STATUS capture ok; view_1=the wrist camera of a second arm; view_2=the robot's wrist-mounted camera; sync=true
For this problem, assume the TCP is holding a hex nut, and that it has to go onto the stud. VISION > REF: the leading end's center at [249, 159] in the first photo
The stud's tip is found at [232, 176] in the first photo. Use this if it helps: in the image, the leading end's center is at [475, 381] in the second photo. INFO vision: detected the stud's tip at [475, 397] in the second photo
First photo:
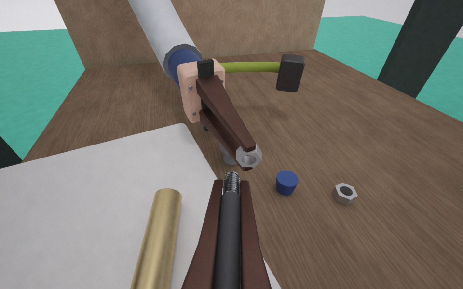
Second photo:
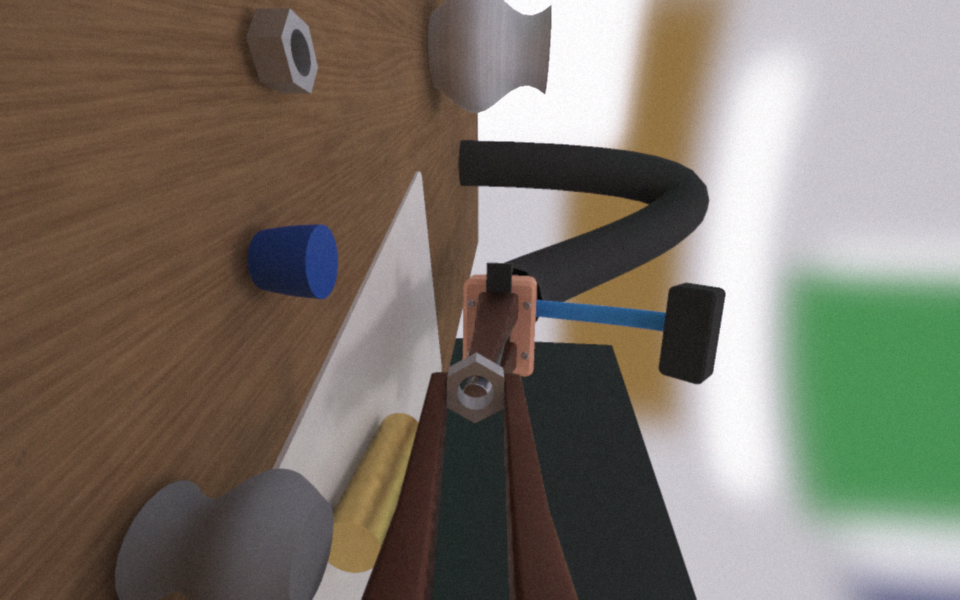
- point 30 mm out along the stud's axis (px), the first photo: [233, 151]
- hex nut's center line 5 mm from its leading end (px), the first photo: [248, 155]
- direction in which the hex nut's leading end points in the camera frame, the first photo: [-0.04, 0.70, -0.71]
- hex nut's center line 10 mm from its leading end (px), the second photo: [475, 392]
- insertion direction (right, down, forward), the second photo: [0.12, -0.18, 0.98]
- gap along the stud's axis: 17 mm
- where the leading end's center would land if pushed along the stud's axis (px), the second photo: [481, 366]
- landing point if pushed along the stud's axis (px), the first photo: [249, 175]
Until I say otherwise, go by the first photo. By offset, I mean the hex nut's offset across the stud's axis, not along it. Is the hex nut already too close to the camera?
Yes
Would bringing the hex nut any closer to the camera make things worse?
Yes
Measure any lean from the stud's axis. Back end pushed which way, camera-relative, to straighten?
Away from the camera.
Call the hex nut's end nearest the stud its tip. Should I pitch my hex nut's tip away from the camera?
No.
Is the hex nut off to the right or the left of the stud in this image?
The right
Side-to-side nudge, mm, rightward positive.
-14 mm
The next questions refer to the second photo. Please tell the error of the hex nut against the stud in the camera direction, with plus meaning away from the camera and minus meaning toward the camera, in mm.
-14 mm
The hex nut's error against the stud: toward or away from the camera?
Toward
